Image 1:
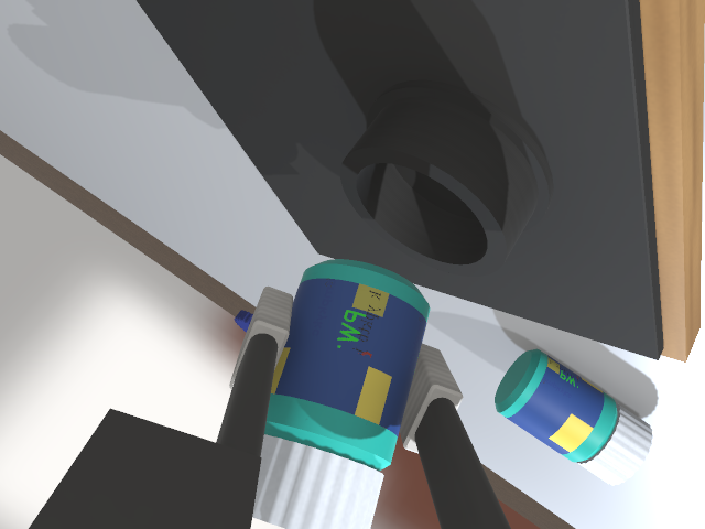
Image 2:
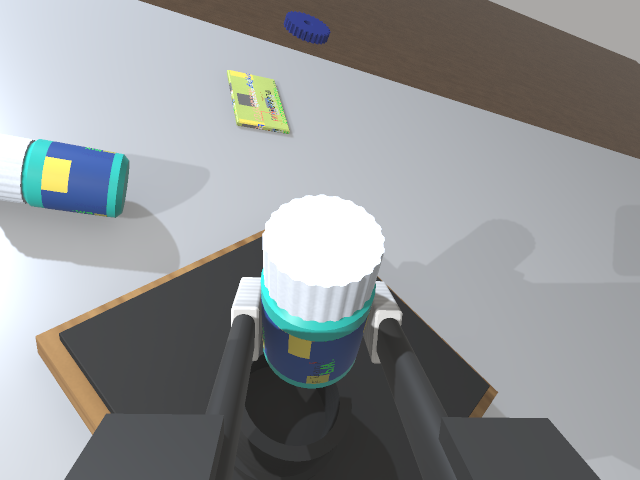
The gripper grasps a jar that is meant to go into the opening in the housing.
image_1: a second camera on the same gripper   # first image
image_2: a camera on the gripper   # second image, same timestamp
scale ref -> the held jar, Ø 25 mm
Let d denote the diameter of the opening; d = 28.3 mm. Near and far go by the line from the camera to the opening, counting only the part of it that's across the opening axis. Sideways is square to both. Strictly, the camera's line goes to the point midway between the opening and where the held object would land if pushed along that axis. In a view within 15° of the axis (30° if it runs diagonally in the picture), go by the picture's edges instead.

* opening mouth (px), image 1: (419, 217)
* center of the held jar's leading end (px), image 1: (368, 284)
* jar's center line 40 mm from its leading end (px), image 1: (303, 500)
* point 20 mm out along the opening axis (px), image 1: (363, 300)
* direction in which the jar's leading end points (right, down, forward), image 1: [0.28, -0.89, 0.37]
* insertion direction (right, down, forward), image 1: [0.53, -0.77, 0.35]
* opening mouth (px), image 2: (292, 393)
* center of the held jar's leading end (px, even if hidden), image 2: (310, 346)
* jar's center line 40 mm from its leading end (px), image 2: (322, 251)
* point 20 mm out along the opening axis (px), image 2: (317, 359)
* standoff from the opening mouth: 15 mm
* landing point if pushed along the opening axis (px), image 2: (293, 371)
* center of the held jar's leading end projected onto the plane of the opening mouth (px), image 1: (407, 227)
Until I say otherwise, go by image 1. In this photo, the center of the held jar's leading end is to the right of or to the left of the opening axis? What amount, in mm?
left, 1 mm
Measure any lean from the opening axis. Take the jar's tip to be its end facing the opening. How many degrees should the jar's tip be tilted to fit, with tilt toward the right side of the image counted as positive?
16°
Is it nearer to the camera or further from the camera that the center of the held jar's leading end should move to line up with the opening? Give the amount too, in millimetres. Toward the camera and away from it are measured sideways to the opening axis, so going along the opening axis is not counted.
nearer, 7 mm
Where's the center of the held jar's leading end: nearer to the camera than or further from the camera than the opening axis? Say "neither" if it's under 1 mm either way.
further
